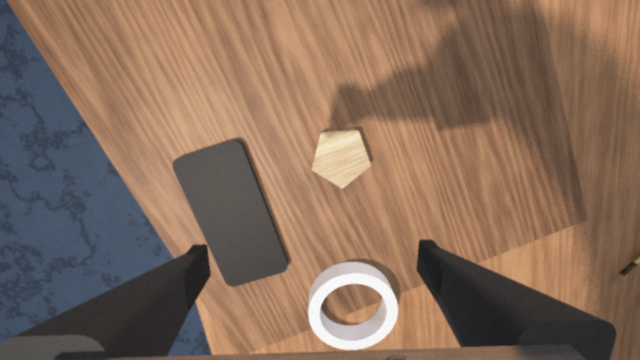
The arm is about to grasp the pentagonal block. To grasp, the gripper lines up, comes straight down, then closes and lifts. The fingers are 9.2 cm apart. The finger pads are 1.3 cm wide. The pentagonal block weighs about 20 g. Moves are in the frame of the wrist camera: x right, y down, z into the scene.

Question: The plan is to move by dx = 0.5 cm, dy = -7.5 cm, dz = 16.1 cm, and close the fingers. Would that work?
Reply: Yes

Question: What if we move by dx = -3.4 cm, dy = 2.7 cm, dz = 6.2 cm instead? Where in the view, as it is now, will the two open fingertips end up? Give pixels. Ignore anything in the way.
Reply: (193, 274) and (333, 271)

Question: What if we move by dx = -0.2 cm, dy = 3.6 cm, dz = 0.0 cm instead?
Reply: (204, 342) and (412, 336)

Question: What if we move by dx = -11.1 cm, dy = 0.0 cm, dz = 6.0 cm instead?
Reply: (74, 234) and (217, 231)

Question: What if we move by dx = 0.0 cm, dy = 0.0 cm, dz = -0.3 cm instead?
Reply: (206, 262) and (419, 257)
